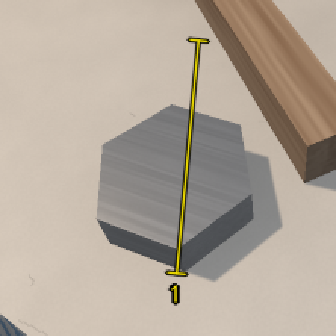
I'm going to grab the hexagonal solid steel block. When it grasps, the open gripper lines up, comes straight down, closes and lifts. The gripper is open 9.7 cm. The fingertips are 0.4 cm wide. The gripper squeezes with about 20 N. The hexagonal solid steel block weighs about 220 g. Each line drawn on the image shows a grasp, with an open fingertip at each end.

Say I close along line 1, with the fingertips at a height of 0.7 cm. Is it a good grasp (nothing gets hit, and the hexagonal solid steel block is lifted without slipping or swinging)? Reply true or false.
true
